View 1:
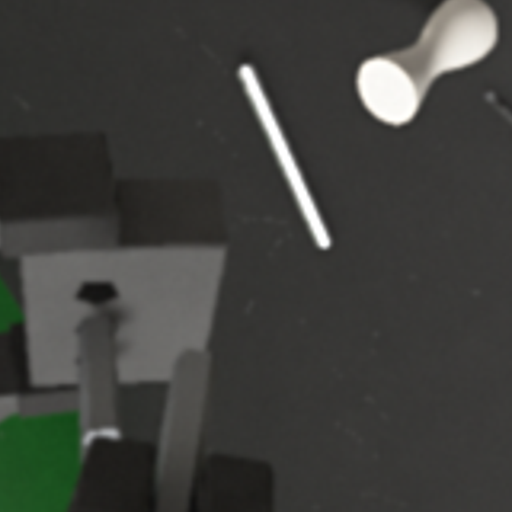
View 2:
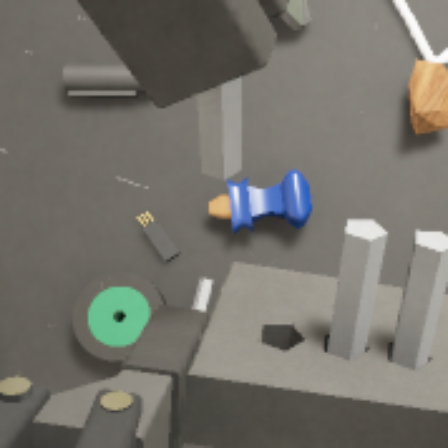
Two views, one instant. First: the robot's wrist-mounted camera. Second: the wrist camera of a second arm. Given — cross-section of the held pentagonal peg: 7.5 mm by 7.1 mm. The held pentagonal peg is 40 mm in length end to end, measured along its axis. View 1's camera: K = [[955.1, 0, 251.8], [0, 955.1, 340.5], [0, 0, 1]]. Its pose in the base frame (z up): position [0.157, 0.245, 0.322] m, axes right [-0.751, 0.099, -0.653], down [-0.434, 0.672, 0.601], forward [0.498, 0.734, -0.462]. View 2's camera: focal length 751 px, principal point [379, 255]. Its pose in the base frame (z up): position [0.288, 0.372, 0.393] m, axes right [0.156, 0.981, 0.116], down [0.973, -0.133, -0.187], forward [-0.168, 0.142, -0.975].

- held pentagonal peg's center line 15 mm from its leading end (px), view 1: [184, 437]
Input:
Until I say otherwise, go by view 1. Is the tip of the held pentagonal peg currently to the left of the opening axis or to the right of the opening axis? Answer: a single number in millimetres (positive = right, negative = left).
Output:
17
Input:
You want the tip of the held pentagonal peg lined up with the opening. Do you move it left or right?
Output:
left
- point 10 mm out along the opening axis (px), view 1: [100, 337]
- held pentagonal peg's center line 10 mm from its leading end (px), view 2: [219, 122]
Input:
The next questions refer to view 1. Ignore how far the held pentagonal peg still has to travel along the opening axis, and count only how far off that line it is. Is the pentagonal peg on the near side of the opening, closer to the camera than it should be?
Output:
Yes
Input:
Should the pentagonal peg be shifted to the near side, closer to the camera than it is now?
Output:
No
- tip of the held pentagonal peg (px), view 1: [196, 360]
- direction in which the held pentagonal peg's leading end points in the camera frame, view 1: [0.10, -0.81, 0.57]
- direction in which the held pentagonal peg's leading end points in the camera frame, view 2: [-0.12, 0.72, 0.69]
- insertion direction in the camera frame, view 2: [-0.16, 0.85, 0.49]
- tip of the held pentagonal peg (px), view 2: [221, 167]
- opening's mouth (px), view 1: [97, 293]
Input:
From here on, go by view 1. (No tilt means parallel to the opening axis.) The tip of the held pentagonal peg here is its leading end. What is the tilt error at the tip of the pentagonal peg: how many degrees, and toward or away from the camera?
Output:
3° away from the camera
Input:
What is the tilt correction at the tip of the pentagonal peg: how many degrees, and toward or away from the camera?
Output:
3° toward the camera
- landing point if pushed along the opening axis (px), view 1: [182, 241]
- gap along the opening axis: 25 mm
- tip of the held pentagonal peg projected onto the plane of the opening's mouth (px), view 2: [214, 280]
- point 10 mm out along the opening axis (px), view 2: [286, 291]
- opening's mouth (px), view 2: [281, 335]
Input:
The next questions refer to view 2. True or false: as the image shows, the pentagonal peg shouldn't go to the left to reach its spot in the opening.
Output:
True
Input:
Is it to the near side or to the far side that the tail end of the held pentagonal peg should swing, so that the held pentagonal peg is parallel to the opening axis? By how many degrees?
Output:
13 degrees to the far side
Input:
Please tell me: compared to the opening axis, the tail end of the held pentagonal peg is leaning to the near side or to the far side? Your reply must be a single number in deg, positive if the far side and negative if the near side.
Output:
-13
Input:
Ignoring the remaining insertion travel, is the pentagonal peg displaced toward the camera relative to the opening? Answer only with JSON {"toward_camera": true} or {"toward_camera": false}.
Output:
{"toward_camera": false}
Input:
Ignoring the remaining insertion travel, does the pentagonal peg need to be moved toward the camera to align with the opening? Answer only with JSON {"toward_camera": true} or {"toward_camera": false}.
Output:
{"toward_camera": true}
